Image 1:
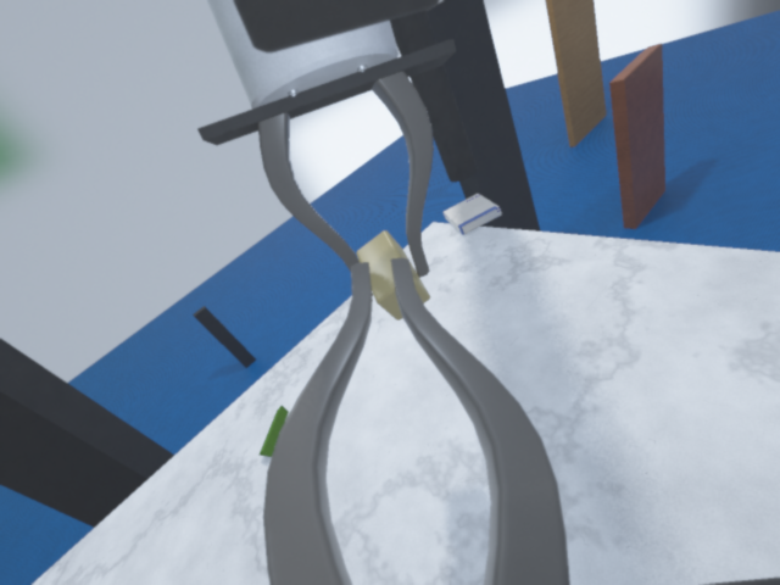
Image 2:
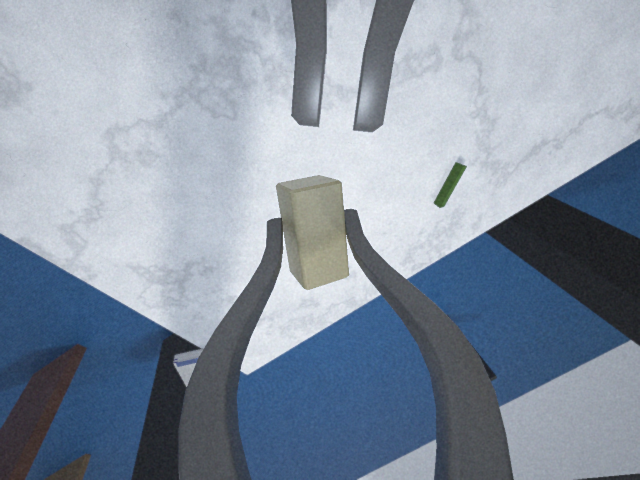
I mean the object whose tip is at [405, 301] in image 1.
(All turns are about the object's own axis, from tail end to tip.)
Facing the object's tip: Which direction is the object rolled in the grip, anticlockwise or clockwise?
Anticlockwise
